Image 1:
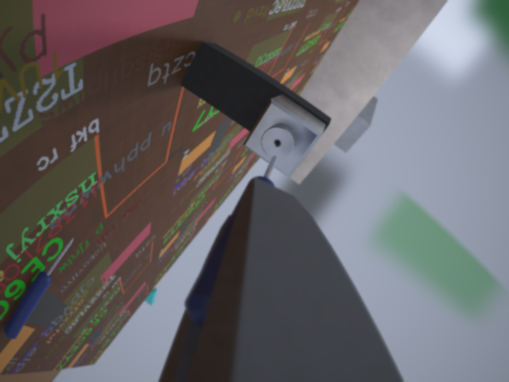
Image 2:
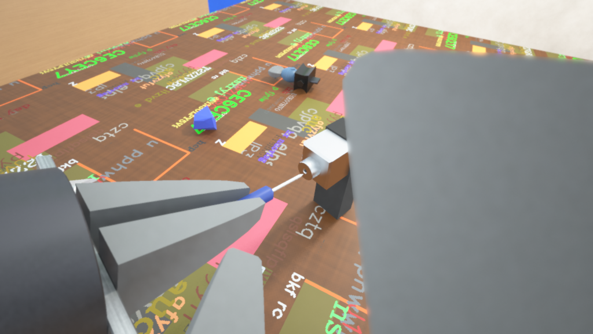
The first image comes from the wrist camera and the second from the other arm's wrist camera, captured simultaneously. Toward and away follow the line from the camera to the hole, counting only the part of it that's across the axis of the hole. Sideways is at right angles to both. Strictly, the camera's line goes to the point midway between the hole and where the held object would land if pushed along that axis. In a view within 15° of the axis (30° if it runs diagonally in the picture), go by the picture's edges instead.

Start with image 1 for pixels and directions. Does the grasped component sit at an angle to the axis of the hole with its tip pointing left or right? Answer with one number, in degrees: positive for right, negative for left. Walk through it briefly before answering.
Tip at (275, 155)
20 mm back along its center line: (267, 175)
If it were straight, that would be at (262, 171)
The difference has a component of 4.7 px right
At about 2.66 px/mm, that's 4.7 / 2.66 = 1.8 mm
Its tail end leans asin(1.8 / 20) = 5° that way, so its tip points left
=> -5

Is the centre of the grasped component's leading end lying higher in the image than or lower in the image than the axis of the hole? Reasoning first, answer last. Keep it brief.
Tip at (275, 155), hole at (277, 143)
Gap along the axis ≈ 5.3 mm
Pushed straight in, it lands at (278, 152)
Its miss has a component of 9.1 px down in the image
Scale that way ≈ 2.17 px/mm
Offset = 9.1 / 2.17 = 4.2 mm
=> Lower

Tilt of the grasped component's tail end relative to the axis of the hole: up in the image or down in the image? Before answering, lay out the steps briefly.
Tip at (275, 155)
20 mm back along its center line: (267, 175)
If it were straight, that would be at (262, 171)
The difference has a component of 3.4 px down in the image
At about 2.57 px/mm, that's 3.4 / 2.57 = 1.3 mm
Its tail end leans asin(1.3 / 20) = 4° that way, so its tip points up in the image
=> Down
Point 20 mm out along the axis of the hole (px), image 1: (264, 155)
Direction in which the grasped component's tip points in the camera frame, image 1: [0.21, -0.45, 0.87]
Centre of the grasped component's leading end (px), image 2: (303, 174)
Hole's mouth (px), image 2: (304, 171)
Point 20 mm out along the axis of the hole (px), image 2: (284, 184)
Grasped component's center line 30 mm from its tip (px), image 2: (270, 192)
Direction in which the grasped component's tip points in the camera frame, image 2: [0.71, -0.35, 0.61]
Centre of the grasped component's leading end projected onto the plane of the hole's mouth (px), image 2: (308, 170)

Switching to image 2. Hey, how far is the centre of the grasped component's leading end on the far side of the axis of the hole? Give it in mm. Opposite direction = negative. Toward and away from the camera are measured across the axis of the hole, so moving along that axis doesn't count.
-4.1

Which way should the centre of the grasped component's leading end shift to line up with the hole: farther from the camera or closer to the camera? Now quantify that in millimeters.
Farther, 4.1 mm
